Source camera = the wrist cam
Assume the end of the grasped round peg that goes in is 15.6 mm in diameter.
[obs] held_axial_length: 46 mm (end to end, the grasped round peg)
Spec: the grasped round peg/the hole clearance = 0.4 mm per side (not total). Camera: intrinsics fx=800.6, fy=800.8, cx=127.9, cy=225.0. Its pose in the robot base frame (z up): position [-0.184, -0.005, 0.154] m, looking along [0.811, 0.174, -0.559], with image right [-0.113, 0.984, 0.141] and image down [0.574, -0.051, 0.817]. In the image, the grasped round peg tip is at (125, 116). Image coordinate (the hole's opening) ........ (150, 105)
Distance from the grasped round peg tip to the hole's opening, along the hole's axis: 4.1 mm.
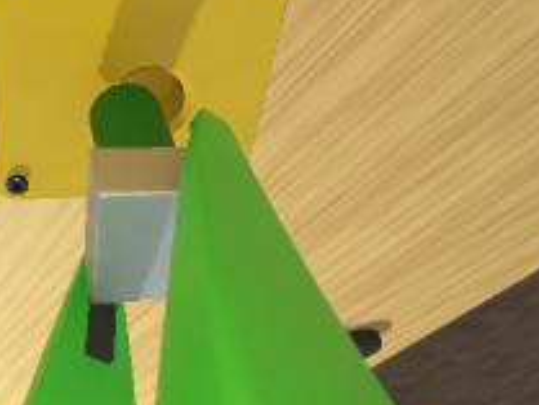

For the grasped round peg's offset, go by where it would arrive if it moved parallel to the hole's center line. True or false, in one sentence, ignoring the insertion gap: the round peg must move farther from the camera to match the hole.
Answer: True, it must move farther from the camera.
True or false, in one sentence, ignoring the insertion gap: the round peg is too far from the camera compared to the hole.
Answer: False, it is not too far from the camera.
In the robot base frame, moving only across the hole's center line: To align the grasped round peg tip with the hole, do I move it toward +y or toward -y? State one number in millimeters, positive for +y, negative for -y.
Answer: 6.1
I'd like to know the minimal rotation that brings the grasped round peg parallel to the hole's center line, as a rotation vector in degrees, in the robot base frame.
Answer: [-1, 7, 0]
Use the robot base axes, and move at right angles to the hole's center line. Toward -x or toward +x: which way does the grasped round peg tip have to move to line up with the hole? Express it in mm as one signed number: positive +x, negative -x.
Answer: 0.2
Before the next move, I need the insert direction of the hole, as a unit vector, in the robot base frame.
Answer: [0.20, 0.00, -0.98]
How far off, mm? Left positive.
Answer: 5.7 mm
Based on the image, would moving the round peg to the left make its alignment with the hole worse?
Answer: Yes
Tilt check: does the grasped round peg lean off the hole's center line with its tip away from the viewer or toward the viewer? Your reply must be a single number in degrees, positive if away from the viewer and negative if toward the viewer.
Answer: 7
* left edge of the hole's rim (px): (113, 116)
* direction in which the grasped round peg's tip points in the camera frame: [-0.14, -0.59, 0.79]
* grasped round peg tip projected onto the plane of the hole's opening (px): (122, 105)
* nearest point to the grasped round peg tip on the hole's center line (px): (153, 116)
